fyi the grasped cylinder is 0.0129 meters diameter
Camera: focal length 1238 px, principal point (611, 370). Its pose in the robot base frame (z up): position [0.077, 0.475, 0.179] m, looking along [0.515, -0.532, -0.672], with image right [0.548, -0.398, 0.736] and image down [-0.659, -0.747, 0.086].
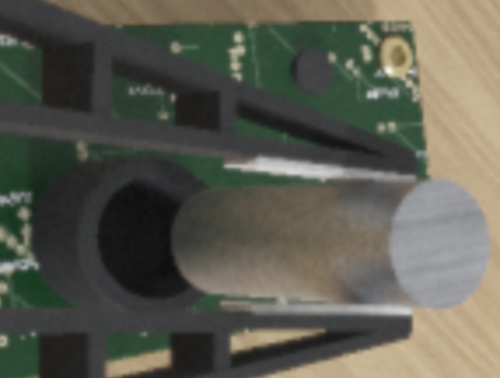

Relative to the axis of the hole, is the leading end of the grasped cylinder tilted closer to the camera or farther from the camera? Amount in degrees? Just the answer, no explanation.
0.8 degrees closer

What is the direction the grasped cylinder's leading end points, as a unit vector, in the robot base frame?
[-0.02, 0.00, -1.00]

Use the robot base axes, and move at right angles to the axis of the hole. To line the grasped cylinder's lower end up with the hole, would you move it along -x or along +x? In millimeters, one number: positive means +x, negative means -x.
-3.8

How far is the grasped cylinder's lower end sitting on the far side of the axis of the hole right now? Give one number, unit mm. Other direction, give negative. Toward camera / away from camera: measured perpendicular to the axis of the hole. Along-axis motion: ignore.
4.9

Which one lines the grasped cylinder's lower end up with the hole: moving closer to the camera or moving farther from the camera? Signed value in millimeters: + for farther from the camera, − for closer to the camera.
-4.9

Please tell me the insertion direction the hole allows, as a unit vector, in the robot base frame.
[0.00, 0.00, -1.00]
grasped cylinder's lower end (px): (220, 241)
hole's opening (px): (156, 238)
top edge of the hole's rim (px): (156, 177)
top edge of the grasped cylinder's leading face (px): (220, 187)
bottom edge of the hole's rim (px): (156, 299)
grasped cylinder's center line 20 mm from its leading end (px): (317, 242)
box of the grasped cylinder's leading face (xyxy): [171, 187, 267, 294]
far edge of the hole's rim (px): (211, 240)
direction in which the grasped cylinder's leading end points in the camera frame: [-0.75, -0.08, 0.66]
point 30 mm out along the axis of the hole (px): (295, 242)
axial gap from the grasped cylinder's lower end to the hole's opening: 6.4 mm
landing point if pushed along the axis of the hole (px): (193, 240)
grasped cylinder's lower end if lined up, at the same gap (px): (183, 239)
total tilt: 0.9 degrees
